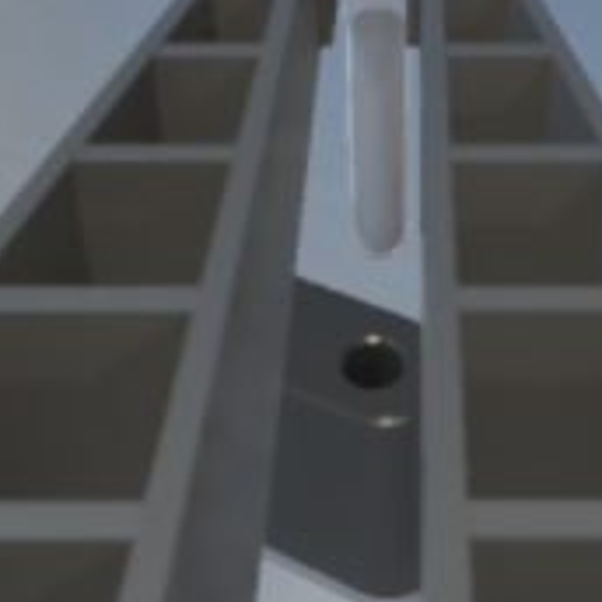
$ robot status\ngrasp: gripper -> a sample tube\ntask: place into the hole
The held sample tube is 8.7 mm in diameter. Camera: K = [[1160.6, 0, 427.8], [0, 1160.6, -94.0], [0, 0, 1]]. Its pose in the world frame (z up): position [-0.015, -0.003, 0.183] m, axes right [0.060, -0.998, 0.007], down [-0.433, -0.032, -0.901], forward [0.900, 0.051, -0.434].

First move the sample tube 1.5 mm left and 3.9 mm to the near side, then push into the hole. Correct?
No. That move goes the wrong way. Shift the sample tube 1.5 mm left and 3.9 mm to the far side. Then slide it straight in.
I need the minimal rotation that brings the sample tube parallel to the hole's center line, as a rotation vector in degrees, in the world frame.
[0, 0, 0]
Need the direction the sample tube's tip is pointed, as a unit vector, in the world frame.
[0.00, 0.00, -1.00]
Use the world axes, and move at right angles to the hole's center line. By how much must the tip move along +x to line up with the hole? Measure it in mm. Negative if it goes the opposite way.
+3.7
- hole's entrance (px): [373, 362]
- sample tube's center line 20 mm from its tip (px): [379, 145]
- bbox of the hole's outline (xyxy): [343, 339, 402, 385]
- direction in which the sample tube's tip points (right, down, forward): [-0.01, 0.90, 0.43]
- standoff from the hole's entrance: 27.5 mm
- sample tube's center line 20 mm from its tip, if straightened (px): [379, 145]
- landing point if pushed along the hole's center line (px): [382, 380]
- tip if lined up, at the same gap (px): [370, 233]
